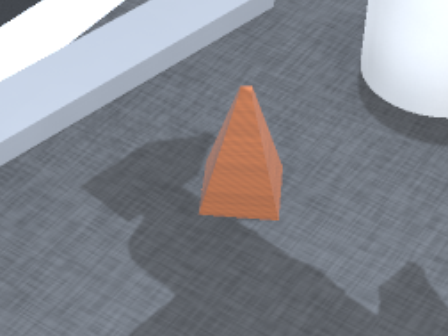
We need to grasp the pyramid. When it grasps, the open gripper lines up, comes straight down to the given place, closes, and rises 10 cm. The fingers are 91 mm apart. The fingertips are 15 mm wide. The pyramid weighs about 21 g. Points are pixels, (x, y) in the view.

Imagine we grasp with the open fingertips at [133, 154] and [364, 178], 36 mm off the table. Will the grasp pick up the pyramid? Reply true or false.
false
